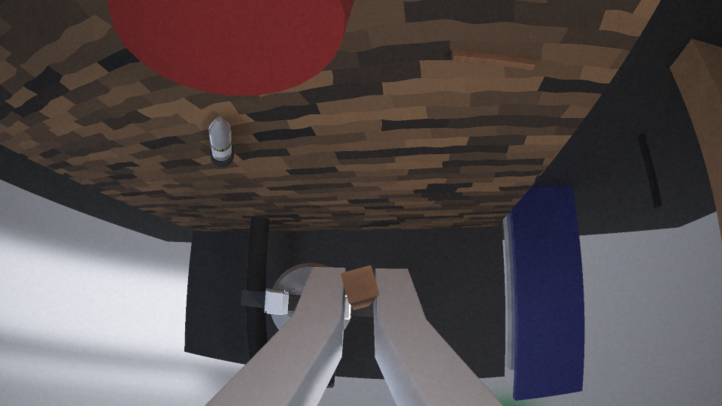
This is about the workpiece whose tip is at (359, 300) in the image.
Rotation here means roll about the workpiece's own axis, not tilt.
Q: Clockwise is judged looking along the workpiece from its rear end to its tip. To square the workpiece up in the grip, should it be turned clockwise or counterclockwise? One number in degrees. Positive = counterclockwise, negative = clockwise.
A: -17

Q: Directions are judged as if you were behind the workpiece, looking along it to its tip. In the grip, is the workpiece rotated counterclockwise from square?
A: yes
